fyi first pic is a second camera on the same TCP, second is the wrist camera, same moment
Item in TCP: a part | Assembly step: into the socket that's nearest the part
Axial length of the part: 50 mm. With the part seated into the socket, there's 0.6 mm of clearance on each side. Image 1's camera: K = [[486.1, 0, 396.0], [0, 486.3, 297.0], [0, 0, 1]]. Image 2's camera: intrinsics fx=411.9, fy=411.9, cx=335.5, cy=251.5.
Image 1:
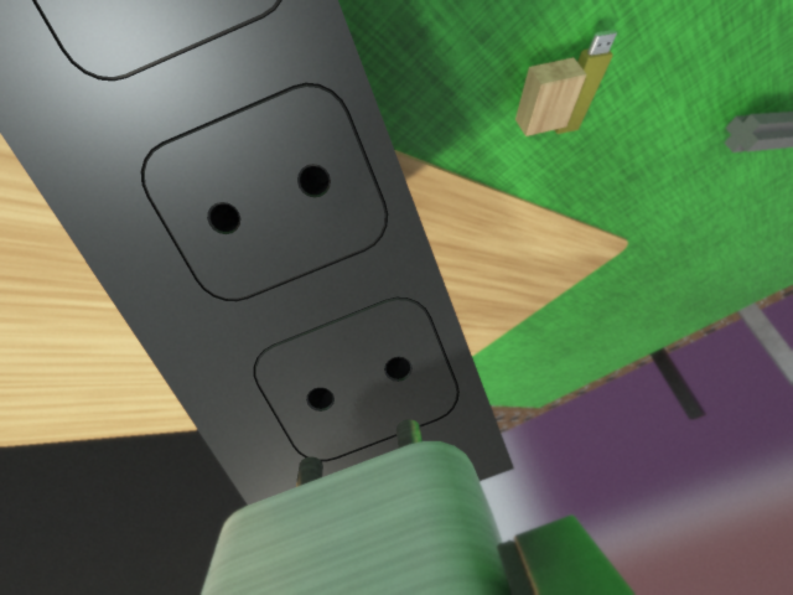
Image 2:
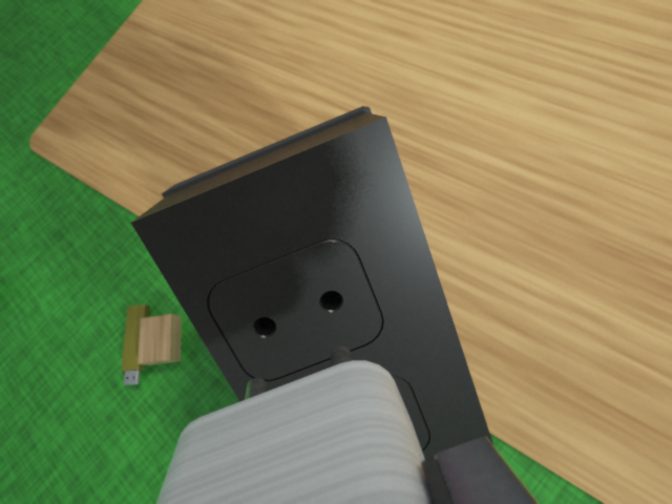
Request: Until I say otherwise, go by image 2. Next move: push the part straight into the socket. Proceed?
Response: Yes. It's lined up and straight, so slide it straight in.
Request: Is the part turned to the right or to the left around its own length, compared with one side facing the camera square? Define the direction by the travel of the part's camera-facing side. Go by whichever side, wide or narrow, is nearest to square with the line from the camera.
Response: left
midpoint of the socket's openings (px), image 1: (359, 384)
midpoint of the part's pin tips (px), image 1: (359, 446)
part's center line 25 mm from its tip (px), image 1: (361, 565)
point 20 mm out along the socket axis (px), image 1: (360, 439)
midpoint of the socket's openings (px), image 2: (297, 314)
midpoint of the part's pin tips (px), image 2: (298, 369)
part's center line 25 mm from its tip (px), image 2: (298, 467)
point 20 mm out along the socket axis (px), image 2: (297, 359)
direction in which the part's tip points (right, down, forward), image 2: [-0.09, -0.35, 0.93]
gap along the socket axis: 22.6 mm
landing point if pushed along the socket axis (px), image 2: (298, 316)
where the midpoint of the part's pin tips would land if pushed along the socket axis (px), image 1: (358, 382)
